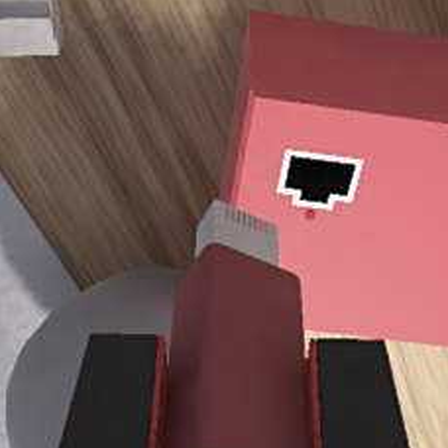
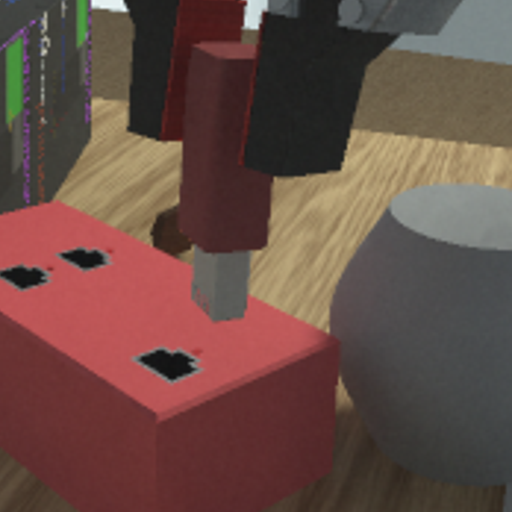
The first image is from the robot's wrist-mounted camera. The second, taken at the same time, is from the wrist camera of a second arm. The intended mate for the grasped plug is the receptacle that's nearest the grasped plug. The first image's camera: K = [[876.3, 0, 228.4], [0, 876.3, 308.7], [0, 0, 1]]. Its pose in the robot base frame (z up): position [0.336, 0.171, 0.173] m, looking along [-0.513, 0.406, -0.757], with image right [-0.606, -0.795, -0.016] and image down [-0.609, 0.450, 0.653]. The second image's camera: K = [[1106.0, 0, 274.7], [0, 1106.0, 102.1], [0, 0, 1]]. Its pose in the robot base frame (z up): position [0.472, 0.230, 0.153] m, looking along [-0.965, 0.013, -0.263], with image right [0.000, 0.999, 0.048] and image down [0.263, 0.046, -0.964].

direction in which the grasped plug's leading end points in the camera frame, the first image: [0.01, -0.70, 0.72]
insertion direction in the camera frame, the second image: [-0.05, 0.96, 0.26]
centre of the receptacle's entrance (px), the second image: [166, 364]
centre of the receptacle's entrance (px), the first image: [319, 176]
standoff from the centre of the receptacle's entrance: 18.6 mm
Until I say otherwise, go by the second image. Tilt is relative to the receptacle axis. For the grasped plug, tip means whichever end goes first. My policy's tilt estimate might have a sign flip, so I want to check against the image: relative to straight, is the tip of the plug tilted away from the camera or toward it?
The tip is tilted toward the camera.
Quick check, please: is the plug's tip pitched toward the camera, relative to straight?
Yes
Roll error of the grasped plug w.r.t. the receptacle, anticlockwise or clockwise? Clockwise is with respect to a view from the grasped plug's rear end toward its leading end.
clockwise
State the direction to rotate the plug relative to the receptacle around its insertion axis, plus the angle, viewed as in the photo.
counterclockwise, 19°
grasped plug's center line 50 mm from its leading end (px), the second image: [234, 64]
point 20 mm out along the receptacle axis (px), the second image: [168, 278]
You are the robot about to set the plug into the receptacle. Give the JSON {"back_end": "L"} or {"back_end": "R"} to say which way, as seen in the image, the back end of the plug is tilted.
{"back_end": "R"}
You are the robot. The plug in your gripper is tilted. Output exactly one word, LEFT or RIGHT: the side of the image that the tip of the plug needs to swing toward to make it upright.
RIGHT
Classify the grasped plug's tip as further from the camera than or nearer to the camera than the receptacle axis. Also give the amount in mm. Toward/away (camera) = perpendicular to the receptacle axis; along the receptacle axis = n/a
nearer, 11.3 mm
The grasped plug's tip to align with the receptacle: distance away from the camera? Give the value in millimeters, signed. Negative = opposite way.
11.3
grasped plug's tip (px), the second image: [216, 309]
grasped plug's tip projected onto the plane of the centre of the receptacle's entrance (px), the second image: [213, 392]
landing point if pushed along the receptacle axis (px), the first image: [238, 165]
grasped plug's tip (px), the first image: [237, 225]
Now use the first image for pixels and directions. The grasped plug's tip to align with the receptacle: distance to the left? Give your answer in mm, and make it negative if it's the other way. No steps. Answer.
-14.7
